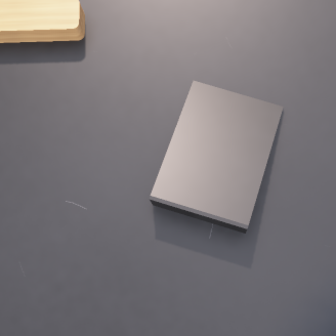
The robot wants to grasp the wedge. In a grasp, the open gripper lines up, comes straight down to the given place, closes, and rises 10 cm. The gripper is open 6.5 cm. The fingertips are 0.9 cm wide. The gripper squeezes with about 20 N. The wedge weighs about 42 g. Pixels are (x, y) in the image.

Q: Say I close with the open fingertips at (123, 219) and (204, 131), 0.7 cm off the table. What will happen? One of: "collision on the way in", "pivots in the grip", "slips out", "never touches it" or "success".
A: collision on the way in
